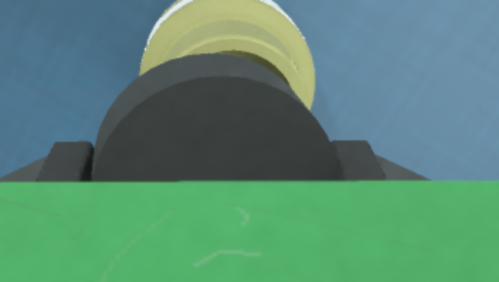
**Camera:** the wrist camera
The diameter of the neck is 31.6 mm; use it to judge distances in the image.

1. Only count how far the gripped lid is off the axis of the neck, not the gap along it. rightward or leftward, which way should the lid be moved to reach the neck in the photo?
rightward
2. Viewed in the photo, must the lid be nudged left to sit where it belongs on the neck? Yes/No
No
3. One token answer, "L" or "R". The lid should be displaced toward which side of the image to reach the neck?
R
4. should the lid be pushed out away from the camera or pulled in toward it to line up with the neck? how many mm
pushed out away from the camera, 1.1 mm
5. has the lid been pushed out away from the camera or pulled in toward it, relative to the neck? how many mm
pulled in toward the camera, 1.1 mm
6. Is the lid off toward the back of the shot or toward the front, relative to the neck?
Toward the front
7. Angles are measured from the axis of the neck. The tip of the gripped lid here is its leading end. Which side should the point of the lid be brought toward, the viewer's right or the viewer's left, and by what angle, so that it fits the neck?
The viewer's right, 6°
